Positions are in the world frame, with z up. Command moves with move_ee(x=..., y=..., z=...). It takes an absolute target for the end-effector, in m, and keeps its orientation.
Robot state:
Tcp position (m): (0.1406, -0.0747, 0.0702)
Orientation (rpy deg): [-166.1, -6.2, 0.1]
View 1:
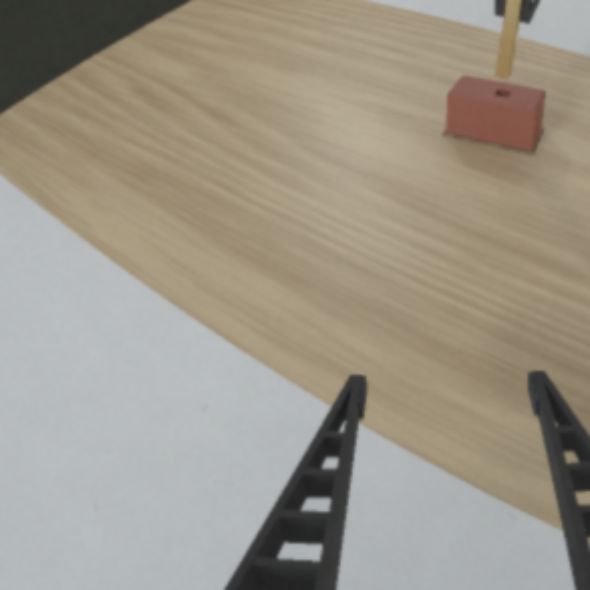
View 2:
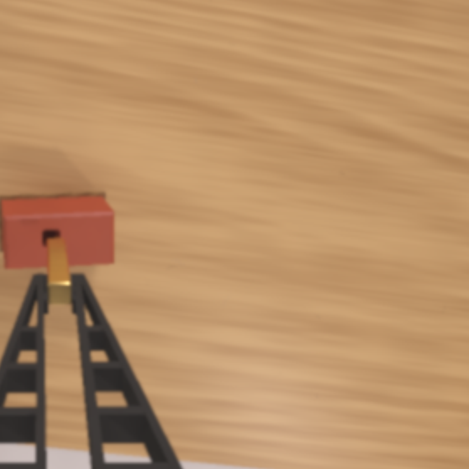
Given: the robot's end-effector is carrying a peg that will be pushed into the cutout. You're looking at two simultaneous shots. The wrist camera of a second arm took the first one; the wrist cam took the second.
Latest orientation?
[-166.1, -6.2, 0.1]

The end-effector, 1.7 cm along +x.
move_ee(x=0.1576, y=-0.0747, z=0.0702)
